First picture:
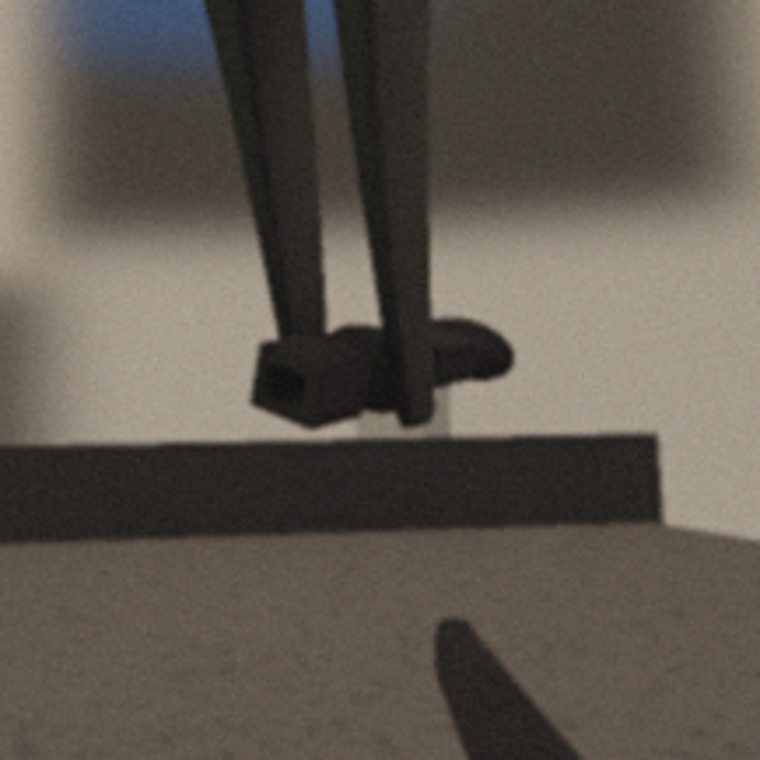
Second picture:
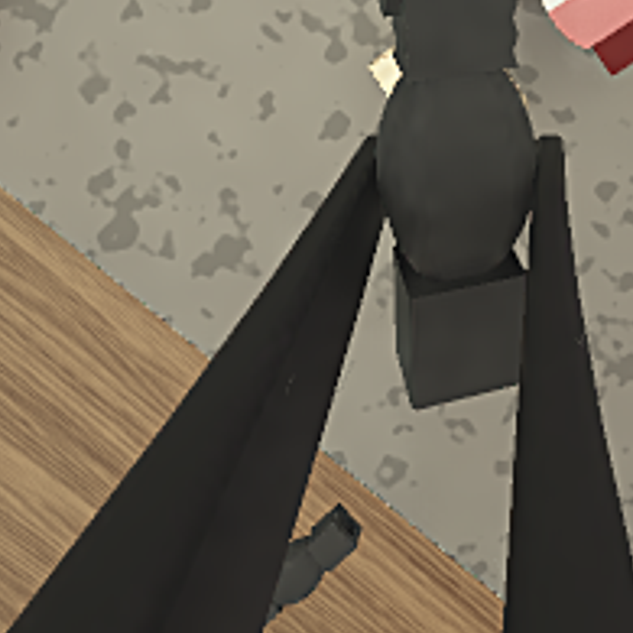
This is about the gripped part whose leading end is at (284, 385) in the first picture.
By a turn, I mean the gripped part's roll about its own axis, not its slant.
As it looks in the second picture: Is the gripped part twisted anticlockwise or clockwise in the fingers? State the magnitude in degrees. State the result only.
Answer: anticlockwise, 20°
